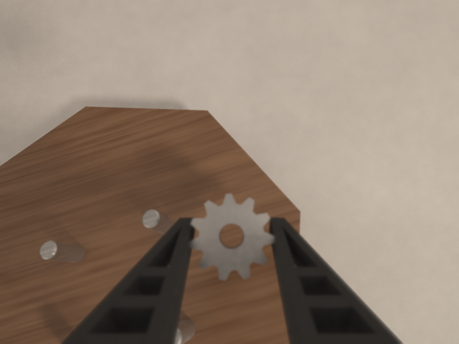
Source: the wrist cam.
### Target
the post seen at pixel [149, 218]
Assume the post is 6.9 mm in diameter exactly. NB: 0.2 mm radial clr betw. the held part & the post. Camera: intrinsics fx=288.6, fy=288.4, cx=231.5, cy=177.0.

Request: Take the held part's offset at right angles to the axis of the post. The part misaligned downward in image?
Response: Yes

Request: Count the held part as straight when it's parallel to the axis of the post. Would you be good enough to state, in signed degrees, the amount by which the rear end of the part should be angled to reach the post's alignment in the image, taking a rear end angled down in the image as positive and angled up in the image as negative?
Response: -10.8°

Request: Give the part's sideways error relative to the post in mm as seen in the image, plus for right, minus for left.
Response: +31.4 mm

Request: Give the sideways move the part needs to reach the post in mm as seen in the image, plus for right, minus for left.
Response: -31.4 mm

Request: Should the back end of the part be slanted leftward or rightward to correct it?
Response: It should be slanted leftward.

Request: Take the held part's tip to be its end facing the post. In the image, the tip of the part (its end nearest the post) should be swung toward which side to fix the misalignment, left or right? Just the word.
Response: right
